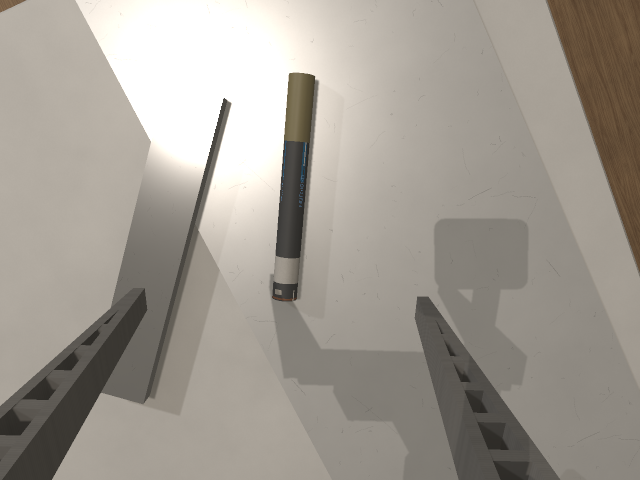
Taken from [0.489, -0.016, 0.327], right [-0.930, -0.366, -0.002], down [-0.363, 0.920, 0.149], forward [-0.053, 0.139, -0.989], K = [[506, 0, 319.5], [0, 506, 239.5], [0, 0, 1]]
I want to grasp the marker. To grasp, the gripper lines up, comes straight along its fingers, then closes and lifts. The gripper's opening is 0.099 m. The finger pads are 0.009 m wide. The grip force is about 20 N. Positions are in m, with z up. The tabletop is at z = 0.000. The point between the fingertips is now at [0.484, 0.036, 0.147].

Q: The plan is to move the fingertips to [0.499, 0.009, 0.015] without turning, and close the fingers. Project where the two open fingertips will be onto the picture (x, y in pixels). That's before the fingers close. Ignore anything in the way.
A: [210, 193] and [371, 198]

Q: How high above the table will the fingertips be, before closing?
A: 0.015 m

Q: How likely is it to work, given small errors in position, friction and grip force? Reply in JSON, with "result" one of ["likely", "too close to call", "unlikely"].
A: {"result": "unlikely"}

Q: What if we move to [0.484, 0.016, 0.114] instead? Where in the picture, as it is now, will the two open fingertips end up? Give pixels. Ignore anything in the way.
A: [187, 235] and [420, 242]

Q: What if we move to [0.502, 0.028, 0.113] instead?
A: [140, 245] and [371, 252]

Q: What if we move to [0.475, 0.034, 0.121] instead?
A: [189, 286] and [426, 293]
